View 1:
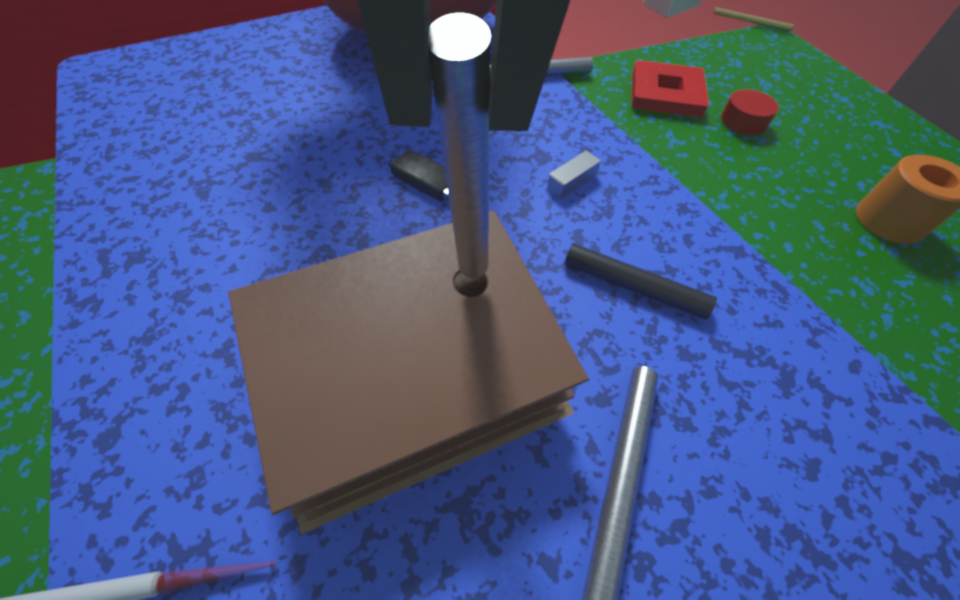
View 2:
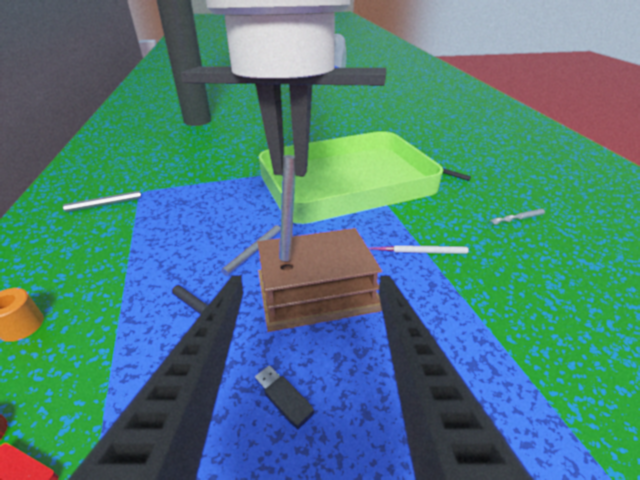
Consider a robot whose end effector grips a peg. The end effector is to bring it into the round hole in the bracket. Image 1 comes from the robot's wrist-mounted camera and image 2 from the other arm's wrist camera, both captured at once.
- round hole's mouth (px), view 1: (470, 281)
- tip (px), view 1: (473, 264)
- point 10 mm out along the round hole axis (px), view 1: (472, 263)
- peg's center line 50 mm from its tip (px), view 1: (466, 153)
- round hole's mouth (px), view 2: (286, 266)
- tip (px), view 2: (285, 258)
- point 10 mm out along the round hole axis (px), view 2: (285, 255)
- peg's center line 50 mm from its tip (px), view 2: (288, 193)
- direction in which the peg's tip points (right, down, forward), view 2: [-0.08, 0.90, 0.43]
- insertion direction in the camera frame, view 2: [0.02, 0.84, 0.54]
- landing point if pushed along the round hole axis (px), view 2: (285, 266)
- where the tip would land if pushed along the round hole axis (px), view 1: (472, 278)
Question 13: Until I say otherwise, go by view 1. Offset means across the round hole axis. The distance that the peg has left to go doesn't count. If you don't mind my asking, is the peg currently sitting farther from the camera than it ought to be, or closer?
farther
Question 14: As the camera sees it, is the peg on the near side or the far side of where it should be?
the far side
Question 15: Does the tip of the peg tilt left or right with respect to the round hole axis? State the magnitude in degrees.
right, 3.9°
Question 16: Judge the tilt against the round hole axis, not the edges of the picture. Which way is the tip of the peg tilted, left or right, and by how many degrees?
Right, 3.9 degrees
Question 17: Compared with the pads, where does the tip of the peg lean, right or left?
right
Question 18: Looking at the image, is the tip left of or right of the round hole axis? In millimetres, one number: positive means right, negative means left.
0.4
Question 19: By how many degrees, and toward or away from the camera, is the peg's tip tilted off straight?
8.6 degrees, away from the camera.
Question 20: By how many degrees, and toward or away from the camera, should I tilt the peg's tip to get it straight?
8.6 degrees, toward the camera.
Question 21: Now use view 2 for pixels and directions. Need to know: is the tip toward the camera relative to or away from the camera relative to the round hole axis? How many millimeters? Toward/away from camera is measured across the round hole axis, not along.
toward, 0.8 mm
